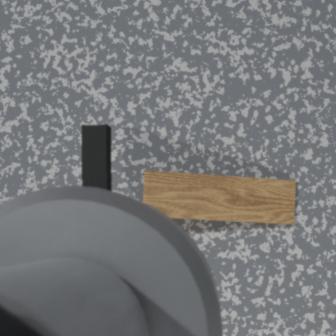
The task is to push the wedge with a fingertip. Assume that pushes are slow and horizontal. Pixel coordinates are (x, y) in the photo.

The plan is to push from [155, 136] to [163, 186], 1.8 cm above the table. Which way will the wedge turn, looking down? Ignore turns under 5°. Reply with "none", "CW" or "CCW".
CCW
